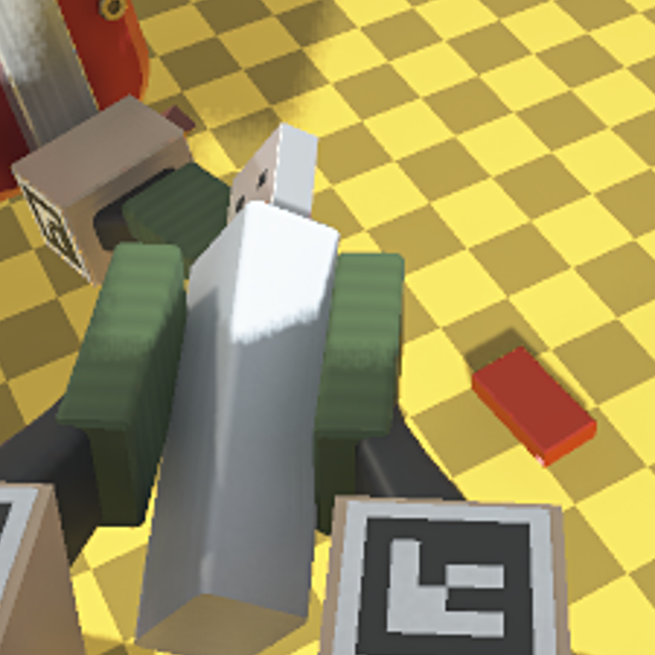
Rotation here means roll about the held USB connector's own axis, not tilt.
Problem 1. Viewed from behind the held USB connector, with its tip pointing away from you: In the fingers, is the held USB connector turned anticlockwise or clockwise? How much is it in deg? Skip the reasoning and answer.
Clockwise, 31.8°
